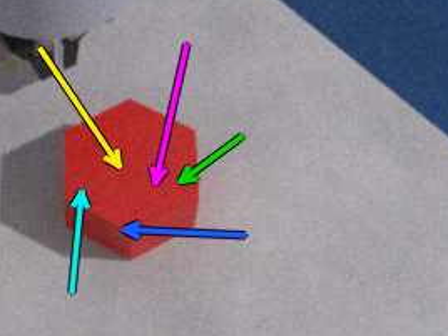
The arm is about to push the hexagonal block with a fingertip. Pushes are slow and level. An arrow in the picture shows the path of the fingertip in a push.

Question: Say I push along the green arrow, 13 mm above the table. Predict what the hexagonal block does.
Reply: It slides, and turns clockwise by about 10° (seen from above).
